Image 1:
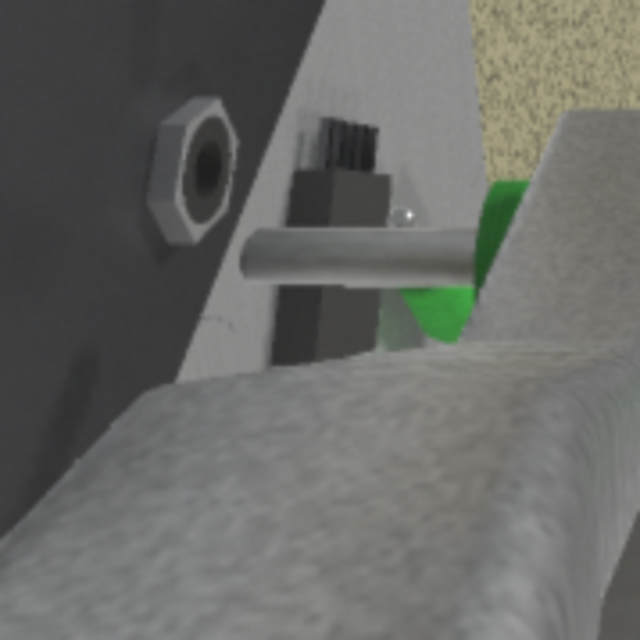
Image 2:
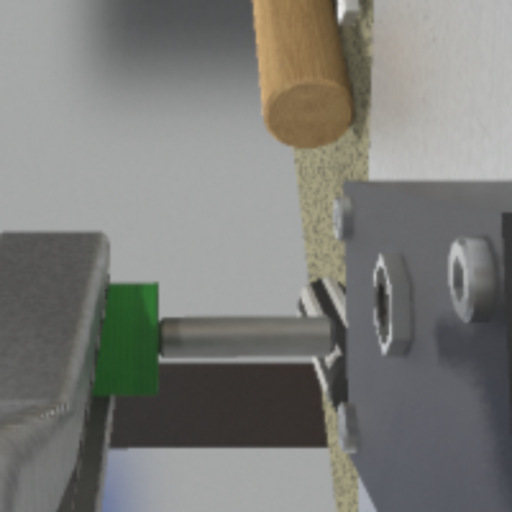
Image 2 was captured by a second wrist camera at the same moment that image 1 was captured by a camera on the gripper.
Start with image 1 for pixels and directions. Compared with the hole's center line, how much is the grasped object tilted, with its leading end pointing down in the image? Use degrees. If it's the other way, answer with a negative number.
0
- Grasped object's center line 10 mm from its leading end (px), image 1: (384, 256)

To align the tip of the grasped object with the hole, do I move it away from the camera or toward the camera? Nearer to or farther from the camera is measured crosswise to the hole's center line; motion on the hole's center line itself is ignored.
Away

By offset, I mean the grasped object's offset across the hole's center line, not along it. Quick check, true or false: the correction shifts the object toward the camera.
False
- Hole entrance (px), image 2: (382, 304)
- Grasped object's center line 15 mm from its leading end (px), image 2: (187, 337)
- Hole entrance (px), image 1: (207, 169)
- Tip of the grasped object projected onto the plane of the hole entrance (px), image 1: (157, 256)
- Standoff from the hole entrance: 7 mm
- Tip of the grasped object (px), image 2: (334, 335)
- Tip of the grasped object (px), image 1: (248, 256)
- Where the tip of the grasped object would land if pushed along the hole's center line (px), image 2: (398, 335)
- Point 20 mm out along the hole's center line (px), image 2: (202, 304)

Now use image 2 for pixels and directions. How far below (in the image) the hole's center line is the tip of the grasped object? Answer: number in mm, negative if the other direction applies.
3
